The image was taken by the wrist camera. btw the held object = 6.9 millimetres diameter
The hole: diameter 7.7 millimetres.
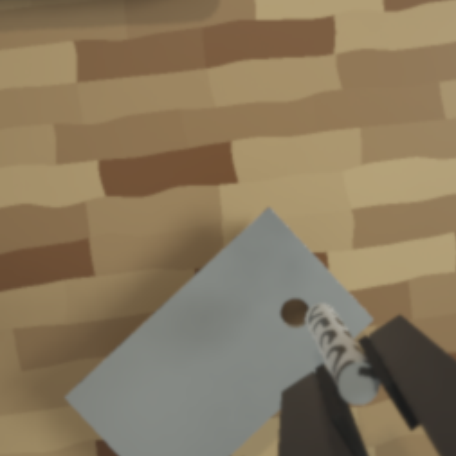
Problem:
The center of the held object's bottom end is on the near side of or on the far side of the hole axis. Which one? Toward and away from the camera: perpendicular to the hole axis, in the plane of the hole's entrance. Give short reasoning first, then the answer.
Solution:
Tip at (321, 319), hole at (295, 313)
Gap along the axis ≈ 20.8 mm
Pushed straight in, it lands at (310, 292)
Its miss has a component of 14.3 px to the near side
Scale that way ≈ 3.91 px/mm
Offset = 14.3 / 3.91 = 3.7 mm
Answer: Near side

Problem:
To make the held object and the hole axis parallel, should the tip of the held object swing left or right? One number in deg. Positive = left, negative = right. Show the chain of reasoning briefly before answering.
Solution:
Tip at (321, 319)
30 mm back along its center line: (354, 374)
If it were straight, that would be at (345, 377)
The difference has a component of 8.7 px right
At about 5.91 px/mm, that's 8.7 / 5.91 = 1.5 mm
Its rear end leans asin(1.5 / 30) = 3° that way, so its tip points left
Answer: -3

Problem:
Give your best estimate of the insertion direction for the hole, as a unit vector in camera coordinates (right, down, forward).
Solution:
[-0.04, 0.02, 1.00]

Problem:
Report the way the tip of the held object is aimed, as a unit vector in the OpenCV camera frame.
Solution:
[-0.08, 0.03, 1.00]

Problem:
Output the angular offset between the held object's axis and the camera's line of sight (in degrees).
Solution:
20 degrees

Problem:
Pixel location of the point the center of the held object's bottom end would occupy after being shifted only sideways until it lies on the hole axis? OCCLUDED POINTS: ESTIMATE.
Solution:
(304, 343)
